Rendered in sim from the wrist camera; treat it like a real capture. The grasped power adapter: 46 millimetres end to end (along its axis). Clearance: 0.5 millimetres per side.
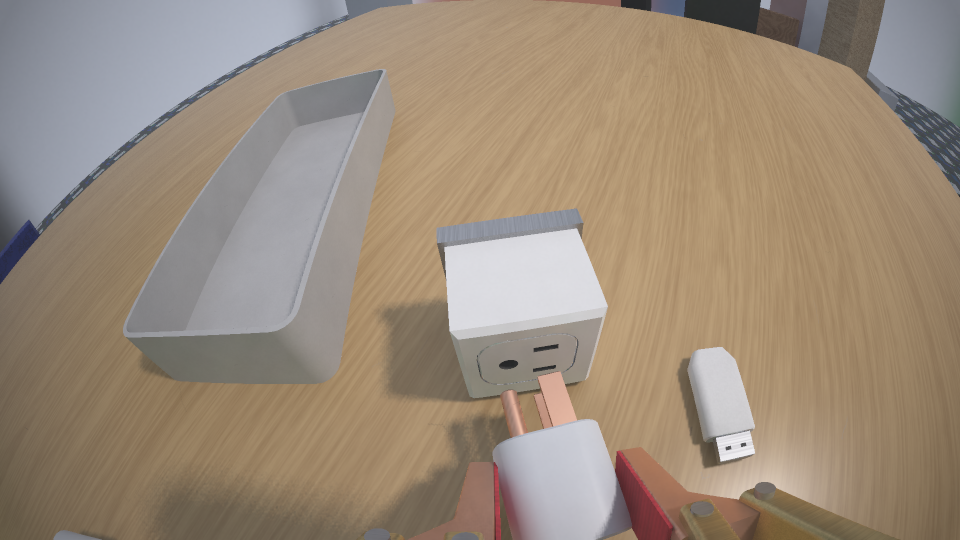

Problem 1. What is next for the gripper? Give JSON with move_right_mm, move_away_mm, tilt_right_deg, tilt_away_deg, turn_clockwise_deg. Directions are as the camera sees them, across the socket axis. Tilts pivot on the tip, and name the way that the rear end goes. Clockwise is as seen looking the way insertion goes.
{"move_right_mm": 1.4, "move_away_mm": 2.1, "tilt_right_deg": -5, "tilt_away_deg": -2, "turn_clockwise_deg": -3}
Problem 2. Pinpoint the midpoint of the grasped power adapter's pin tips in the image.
(528, 387)
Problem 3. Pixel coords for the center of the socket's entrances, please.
(528, 361)
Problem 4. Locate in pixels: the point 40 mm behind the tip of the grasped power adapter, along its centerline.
(569, 525)
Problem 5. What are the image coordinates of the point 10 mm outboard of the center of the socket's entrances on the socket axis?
(534, 391)
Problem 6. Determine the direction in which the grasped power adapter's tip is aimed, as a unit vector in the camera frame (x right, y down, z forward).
[-0.20, -0.72, 0.67]
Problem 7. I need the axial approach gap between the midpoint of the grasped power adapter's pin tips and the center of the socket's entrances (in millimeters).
9.3 mm
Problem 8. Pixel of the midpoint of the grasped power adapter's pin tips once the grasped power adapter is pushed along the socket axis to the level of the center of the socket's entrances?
(522, 359)
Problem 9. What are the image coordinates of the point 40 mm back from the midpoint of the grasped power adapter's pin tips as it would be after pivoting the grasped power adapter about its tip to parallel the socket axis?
(554, 529)
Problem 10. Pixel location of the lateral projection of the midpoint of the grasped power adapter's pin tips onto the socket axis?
(533, 389)
